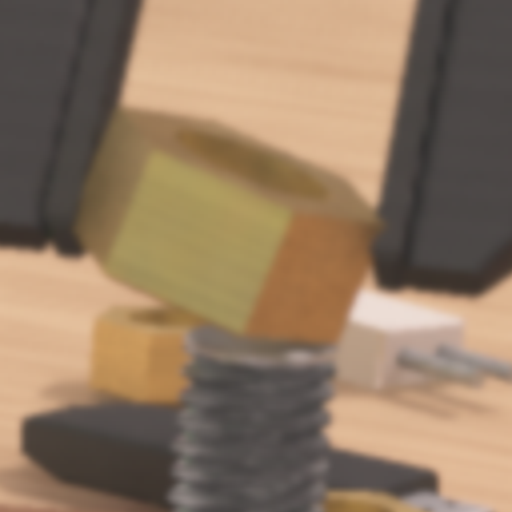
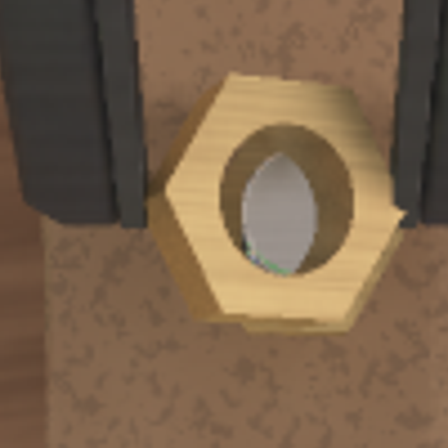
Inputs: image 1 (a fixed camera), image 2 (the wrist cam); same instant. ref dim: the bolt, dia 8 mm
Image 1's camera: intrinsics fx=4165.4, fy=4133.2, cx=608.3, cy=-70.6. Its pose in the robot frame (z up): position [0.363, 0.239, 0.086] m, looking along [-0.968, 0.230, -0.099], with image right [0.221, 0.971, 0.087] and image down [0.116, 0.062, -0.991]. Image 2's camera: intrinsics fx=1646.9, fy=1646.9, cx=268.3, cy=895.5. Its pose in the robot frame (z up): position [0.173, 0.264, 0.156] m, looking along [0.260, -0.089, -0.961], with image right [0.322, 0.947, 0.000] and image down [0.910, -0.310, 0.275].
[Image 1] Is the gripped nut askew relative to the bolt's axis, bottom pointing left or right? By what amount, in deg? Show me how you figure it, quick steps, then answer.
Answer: Bottom at [201, 288]
10 mm back along its center line: [277, 105]
If it were straight, that would be at [217, 90]
The difference has a component of 61.6 px right
At about 20.36 px/mm, that's 61.6 / 20.36 = 3.0 mm
Its top leans asin(3.0 / 10) = 17° that way, so its bottom points left
Final answer: left, 17°
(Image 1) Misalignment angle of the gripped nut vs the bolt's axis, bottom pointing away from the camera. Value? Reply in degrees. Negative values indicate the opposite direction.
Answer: 3
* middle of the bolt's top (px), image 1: [261, 338]
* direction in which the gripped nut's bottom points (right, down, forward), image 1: [-0.39, 0.92, 0.12]
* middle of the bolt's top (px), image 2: [302, 212]
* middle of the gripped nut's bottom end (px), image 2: [253, 215]
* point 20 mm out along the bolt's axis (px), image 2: [310, 164]
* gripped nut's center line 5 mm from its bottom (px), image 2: [278, 205]
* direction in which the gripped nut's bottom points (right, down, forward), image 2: [-0.31, -0.25, 0.92]
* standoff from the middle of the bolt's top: 2.3 mm
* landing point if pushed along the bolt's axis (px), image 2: [253, 220]
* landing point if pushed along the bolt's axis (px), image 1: [197, 333]
